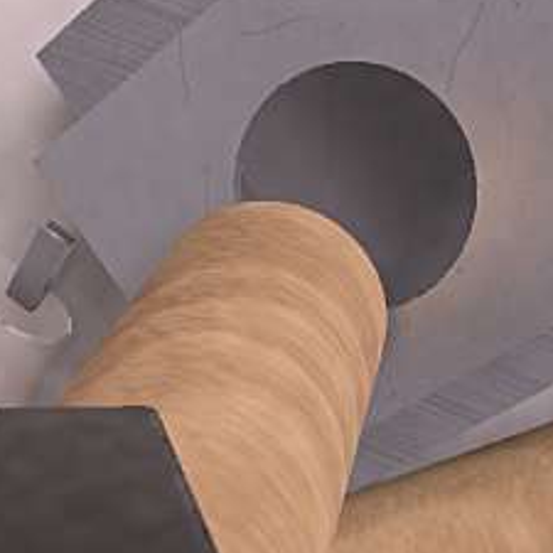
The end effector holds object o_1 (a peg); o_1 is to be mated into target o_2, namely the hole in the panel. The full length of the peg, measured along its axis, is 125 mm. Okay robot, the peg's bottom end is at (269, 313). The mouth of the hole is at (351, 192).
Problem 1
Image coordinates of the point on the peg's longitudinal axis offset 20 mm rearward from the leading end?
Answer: (237, 380)
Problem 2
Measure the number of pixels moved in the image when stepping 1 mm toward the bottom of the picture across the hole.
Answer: 9.3
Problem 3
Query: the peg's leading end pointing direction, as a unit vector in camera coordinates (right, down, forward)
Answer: [0.24, -0.50, 0.83]
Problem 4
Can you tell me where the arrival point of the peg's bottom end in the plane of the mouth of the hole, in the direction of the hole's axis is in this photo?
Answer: (278, 304)
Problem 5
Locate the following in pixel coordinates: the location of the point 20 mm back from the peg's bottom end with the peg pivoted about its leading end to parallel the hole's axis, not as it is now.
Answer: (205, 375)
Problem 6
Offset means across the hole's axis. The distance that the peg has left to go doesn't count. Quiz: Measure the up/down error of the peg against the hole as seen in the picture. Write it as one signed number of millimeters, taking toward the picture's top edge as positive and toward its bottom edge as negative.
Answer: -13.8 mm
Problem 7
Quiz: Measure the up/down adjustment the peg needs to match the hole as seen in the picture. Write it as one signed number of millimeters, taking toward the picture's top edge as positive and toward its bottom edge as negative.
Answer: +13.8 mm
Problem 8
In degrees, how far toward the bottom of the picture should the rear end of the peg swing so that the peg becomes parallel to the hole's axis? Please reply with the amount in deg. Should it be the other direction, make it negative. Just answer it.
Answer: 0
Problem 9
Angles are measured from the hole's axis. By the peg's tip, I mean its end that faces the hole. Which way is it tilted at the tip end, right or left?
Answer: left
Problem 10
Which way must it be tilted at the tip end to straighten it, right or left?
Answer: right
